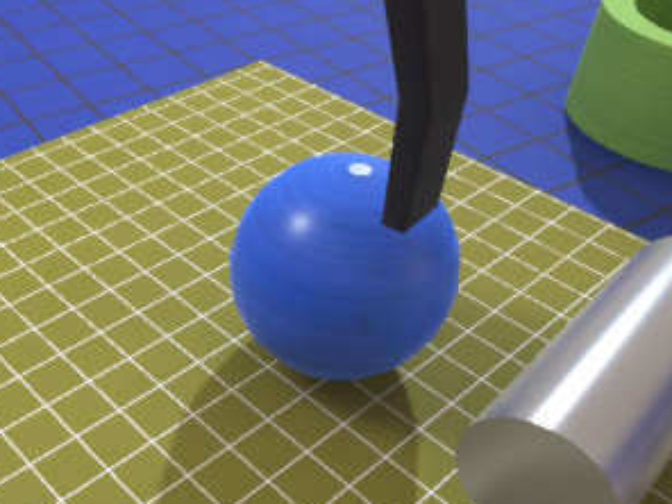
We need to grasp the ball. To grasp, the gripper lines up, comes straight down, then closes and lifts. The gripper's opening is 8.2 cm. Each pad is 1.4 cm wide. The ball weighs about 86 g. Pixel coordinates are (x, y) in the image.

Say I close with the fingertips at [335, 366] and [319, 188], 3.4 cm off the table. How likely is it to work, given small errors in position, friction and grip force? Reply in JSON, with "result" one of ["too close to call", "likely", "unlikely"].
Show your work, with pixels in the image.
Way in: clear.
The fingers overlap it by 3.1 cm from their tips.
Width at the pads: 6.4 cm
Once gripped, the pads press on it about 5° from head-on.
Weight: about 86 g
Center of mass: [341, 267], 0.5 cm horizontally from the middle of where it's gripped
The pads can hold that.
Answer: {"result": "likely"}
